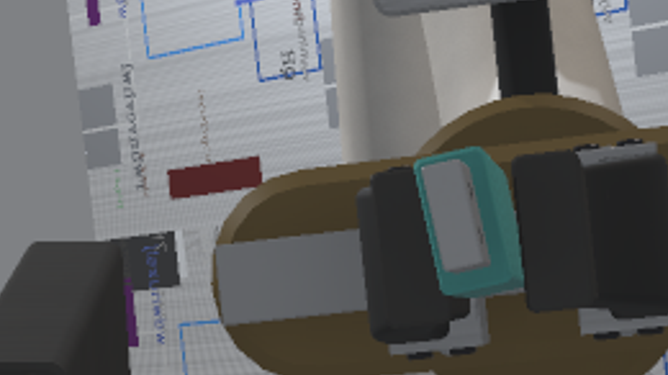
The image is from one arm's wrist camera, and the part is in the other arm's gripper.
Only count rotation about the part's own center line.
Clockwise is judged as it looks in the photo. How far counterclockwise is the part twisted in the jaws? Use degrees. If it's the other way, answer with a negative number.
6

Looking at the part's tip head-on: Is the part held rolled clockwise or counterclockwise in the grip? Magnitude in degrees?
6 degrees counterclockwise

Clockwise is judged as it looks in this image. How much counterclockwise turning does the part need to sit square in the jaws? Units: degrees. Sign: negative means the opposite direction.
-6
